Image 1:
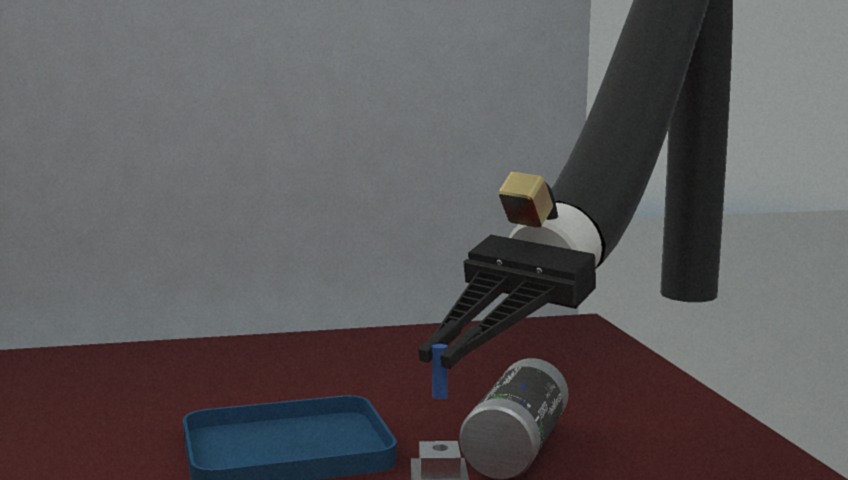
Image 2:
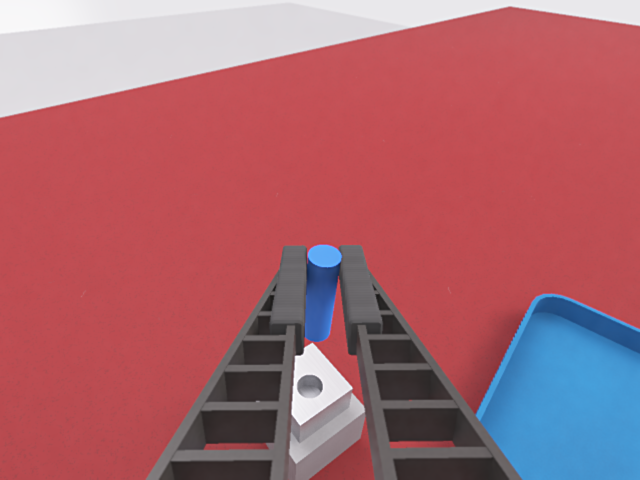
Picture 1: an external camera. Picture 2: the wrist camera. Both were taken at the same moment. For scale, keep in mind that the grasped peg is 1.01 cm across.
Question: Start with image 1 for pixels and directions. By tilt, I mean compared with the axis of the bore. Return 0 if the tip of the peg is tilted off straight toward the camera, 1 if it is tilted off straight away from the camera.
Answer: 0
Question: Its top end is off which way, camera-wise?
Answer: Away from the camera.
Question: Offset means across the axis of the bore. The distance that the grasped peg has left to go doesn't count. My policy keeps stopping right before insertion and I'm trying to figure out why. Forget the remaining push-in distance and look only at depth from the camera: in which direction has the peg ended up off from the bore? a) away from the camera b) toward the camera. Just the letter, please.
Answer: a
